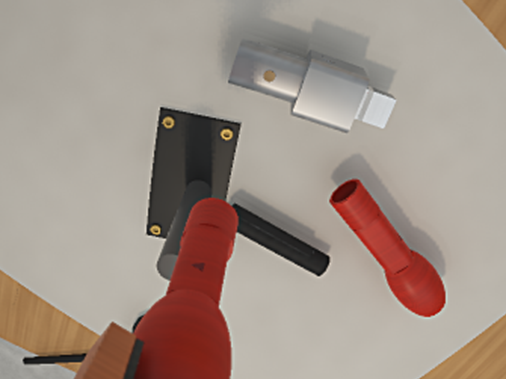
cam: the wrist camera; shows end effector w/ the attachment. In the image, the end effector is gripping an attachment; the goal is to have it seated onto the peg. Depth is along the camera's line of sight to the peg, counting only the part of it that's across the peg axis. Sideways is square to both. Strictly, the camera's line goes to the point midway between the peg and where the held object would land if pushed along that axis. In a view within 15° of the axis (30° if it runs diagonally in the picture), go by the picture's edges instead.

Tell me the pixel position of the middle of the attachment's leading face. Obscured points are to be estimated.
(213, 219)
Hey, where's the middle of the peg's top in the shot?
(172, 268)
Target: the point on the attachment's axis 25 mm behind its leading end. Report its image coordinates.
(203, 259)
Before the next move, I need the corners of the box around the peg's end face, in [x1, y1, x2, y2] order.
[156, 254, 189, 281]
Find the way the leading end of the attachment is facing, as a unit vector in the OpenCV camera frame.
[-0.06, -0.50, 0.86]
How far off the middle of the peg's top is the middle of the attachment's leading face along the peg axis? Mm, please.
0.6 mm
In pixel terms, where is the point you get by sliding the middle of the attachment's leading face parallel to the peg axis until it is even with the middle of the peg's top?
(214, 218)
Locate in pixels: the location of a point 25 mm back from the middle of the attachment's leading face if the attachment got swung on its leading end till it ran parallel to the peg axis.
(203, 259)
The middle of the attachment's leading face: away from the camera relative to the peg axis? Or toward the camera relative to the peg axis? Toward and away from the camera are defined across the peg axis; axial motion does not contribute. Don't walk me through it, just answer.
toward
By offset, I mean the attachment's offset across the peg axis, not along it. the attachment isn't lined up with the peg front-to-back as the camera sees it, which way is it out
forward, toward the camera
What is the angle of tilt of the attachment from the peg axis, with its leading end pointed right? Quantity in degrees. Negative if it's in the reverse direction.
0
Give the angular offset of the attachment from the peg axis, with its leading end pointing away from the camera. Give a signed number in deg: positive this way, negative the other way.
0
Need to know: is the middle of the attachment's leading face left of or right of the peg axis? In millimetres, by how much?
9.4 mm right
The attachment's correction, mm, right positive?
-9.4 mm
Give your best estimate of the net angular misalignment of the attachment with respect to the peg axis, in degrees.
0
